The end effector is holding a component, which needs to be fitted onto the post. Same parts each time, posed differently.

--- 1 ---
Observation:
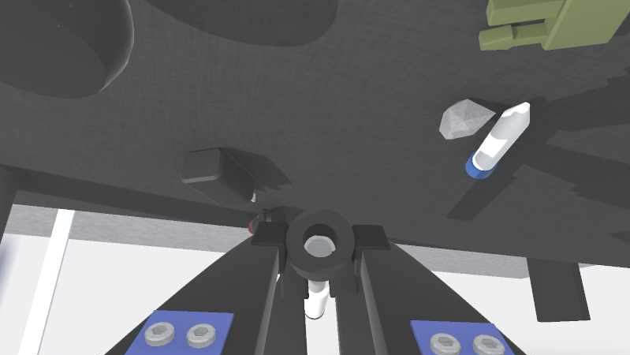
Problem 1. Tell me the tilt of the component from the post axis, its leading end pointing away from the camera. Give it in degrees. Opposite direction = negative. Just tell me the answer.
0

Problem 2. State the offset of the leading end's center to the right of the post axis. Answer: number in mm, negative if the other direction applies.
0

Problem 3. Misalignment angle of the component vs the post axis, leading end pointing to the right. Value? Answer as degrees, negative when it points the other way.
0

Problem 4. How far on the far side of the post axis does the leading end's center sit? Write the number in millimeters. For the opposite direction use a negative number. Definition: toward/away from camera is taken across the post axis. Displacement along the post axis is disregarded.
0

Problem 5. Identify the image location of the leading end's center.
[319, 250]

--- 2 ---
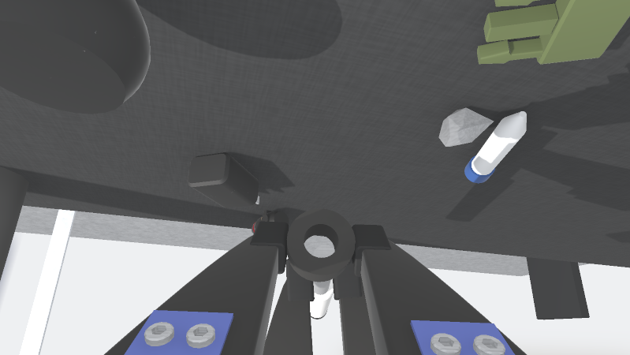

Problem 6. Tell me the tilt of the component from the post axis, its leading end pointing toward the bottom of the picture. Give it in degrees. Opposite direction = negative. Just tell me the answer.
0

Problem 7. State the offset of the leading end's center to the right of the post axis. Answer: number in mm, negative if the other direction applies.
-2

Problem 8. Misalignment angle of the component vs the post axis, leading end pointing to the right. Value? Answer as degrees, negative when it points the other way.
-3

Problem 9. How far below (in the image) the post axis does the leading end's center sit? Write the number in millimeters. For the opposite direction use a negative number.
0

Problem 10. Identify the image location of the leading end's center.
[318, 250]

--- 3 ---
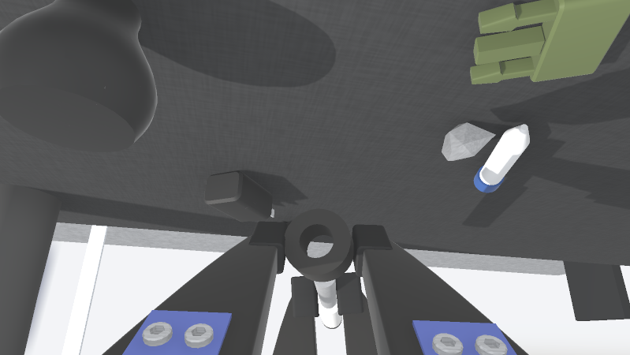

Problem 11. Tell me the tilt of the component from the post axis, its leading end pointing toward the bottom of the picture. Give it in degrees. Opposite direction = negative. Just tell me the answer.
0

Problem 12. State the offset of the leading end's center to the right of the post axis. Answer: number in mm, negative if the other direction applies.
0

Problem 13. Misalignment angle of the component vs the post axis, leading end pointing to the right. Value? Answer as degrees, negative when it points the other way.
8

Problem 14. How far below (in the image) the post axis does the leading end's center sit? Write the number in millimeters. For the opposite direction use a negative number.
-5

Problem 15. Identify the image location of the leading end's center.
[322, 250]

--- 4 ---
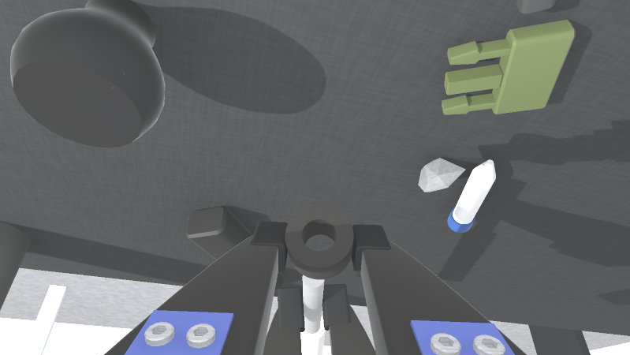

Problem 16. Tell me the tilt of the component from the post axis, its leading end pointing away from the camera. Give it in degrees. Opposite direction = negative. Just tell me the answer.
5

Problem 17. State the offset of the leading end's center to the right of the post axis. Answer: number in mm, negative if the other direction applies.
2

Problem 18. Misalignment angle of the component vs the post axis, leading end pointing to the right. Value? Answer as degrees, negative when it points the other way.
3

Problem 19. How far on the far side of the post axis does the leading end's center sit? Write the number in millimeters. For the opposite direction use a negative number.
1

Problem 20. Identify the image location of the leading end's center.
[320, 249]

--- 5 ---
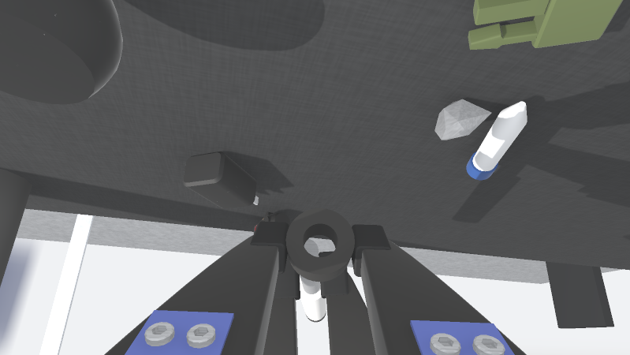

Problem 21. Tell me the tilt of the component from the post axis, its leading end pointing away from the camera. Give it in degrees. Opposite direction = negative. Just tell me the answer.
1

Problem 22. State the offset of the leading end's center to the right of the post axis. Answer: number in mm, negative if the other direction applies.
4

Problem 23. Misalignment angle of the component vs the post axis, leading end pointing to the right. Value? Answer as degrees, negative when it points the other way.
-2

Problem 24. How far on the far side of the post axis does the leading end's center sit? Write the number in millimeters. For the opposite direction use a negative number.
-1

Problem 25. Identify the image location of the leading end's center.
[319, 250]

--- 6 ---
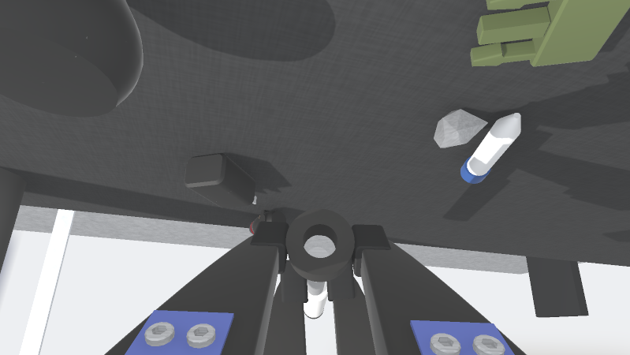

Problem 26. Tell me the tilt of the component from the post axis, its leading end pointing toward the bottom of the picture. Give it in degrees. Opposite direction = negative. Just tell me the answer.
0

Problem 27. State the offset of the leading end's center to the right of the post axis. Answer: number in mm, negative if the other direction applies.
0

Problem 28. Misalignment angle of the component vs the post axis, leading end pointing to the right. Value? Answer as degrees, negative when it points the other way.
0

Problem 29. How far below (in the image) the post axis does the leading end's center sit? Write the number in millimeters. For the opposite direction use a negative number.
-1

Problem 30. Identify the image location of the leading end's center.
[319, 250]

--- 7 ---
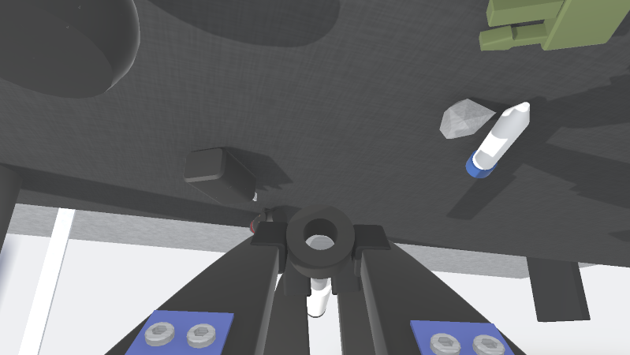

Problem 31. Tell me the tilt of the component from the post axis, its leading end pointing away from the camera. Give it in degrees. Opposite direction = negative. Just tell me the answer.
-8

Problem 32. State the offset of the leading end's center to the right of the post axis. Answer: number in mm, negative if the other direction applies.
-1

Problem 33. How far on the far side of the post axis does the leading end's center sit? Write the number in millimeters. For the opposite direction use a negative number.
-1

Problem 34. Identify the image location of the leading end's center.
[319, 249]

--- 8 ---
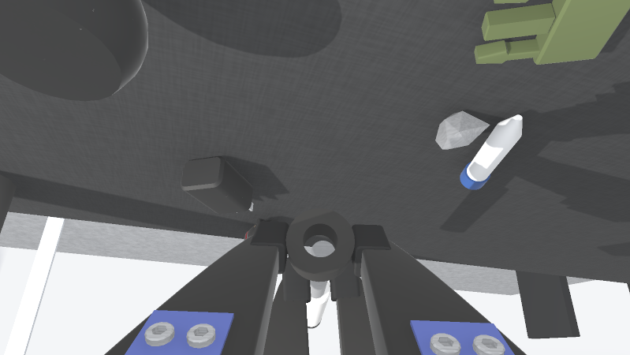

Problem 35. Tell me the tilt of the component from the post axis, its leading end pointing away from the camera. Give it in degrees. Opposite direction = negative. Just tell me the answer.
2

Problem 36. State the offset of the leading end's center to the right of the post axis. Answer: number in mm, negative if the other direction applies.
-1

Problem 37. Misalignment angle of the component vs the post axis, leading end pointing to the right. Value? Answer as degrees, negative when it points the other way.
1

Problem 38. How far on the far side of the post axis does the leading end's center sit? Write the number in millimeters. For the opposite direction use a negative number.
-1

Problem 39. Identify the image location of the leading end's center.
[319, 250]
